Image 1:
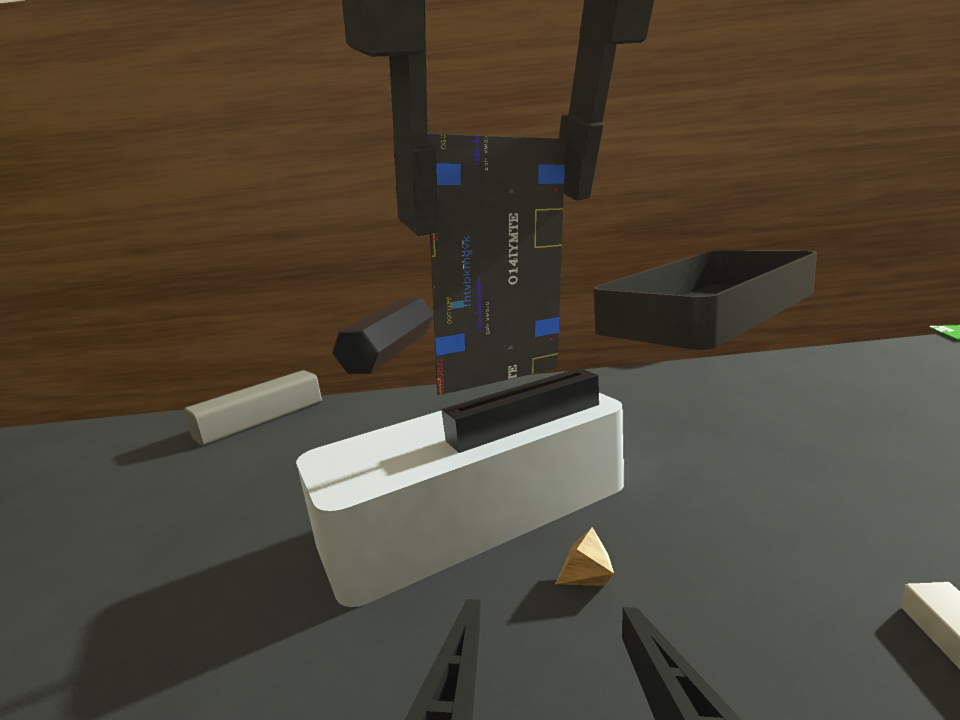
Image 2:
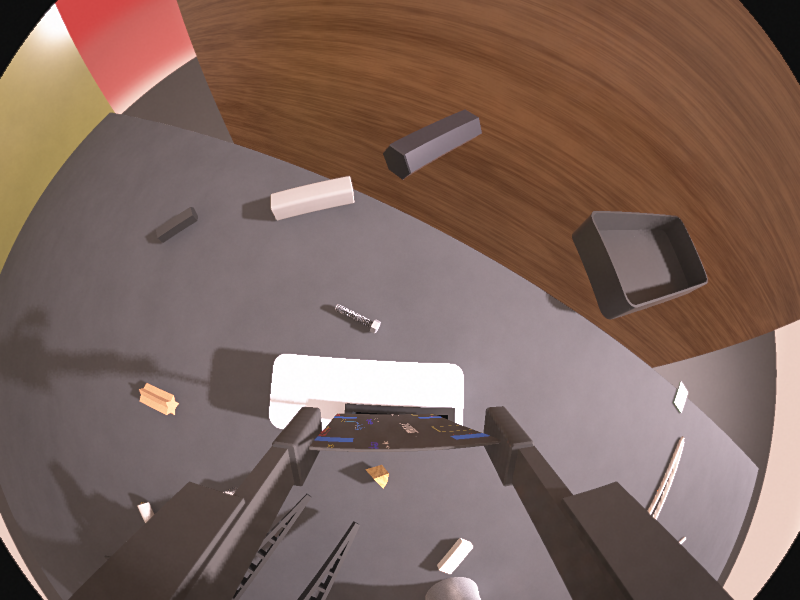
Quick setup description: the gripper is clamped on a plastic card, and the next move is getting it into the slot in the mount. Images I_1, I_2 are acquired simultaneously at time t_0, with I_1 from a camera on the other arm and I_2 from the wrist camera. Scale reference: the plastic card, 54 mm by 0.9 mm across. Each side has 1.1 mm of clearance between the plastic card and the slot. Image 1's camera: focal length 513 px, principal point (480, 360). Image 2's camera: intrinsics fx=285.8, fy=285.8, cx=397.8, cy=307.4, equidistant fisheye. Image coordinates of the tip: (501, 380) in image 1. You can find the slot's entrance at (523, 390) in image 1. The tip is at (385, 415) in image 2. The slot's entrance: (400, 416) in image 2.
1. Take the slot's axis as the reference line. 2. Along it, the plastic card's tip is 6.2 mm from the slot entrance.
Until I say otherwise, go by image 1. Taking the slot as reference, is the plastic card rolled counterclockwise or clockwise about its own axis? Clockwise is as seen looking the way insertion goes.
counterclockwise

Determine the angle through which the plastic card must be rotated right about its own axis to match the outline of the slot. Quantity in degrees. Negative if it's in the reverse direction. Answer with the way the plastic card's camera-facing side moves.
-2
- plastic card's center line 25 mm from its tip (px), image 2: (389, 420)
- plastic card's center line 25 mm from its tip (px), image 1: (501, 317)
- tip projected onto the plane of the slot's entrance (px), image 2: (385, 414)
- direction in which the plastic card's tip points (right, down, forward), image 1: [0.01, 0.95, 0.32]

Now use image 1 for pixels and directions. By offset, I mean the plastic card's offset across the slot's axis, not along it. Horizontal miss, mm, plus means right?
-8.1 mm
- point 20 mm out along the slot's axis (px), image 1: (519, 341)
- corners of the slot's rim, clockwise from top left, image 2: (352, 411), (447, 415), (447, 420), (352, 416)
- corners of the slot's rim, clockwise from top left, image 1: (457, 409), (577, 372), (582, 374), (460, 411)
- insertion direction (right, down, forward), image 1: [0.10, 0.95, 0.30]

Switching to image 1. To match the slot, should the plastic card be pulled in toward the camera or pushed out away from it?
Pushed out
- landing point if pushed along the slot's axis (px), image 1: (502, 395)

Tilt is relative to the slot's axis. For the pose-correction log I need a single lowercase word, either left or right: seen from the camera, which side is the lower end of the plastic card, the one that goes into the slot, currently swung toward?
left

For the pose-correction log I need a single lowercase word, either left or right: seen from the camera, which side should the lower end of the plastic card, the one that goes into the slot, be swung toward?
right
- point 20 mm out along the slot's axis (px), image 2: (402, 419)
